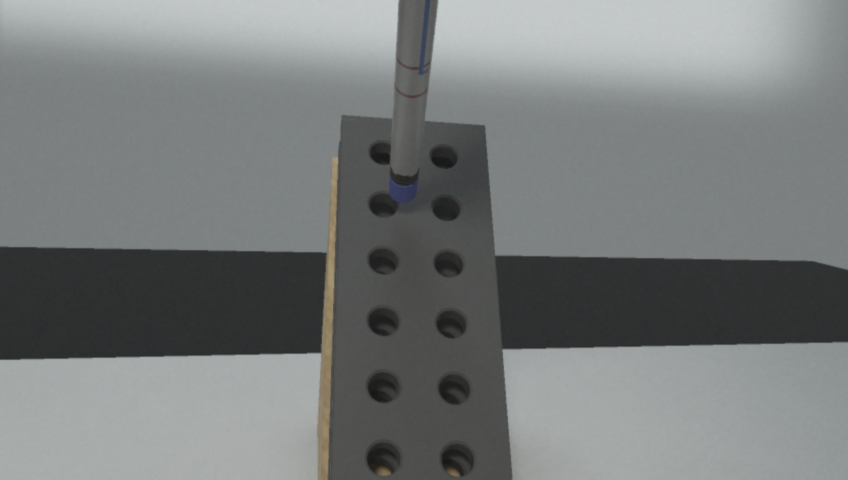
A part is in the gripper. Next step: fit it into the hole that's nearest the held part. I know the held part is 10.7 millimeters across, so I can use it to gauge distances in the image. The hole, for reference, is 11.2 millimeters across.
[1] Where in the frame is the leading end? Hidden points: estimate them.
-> [402, 191]
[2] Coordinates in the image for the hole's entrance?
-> [383, 204]
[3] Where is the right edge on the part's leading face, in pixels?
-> [413, 193]
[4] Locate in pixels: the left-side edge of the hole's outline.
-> [369, 201]
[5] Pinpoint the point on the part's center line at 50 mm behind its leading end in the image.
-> [408, 120]
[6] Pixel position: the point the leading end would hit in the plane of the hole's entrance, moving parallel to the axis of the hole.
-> [399, 205]
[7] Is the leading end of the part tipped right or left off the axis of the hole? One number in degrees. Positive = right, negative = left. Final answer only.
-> 3.8
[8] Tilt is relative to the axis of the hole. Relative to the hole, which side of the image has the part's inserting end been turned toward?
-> Right
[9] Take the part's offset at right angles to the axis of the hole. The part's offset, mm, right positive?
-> 6.2 mm
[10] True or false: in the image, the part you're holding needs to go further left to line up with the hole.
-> True
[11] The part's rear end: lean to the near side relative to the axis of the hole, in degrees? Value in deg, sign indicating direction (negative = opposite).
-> 6.5
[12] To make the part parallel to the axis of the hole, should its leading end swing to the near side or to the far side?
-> near side
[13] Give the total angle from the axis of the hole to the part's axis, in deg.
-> 7.6°
